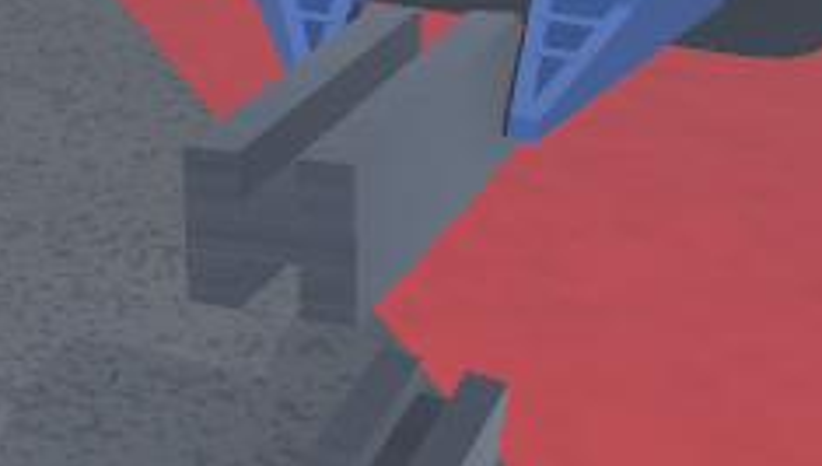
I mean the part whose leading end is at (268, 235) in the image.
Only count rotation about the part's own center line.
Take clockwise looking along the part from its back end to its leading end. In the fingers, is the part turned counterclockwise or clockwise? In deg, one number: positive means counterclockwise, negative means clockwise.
-8
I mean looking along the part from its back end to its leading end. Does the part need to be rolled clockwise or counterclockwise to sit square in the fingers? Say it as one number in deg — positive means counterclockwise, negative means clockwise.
8
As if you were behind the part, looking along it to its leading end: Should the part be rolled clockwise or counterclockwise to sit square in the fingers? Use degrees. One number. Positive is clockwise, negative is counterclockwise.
-8
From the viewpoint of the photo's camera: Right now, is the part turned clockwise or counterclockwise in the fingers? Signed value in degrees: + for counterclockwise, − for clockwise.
8
